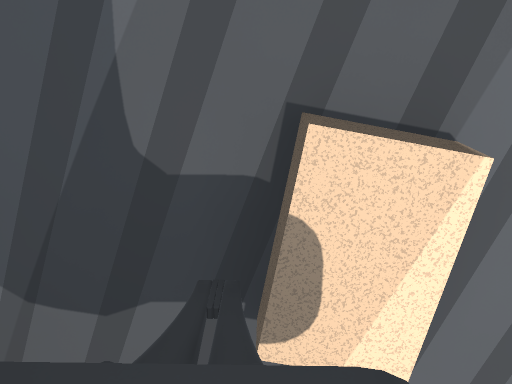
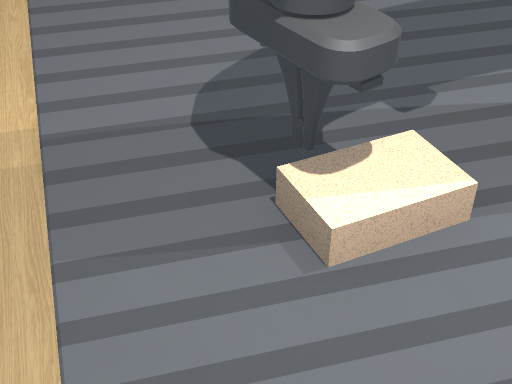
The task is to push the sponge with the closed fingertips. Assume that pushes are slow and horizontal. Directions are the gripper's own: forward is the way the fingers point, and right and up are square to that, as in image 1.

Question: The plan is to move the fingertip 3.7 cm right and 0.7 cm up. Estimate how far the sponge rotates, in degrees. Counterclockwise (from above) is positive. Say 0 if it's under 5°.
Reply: 0

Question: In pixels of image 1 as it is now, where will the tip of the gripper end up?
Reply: (311, 270)

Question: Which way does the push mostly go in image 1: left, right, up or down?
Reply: right
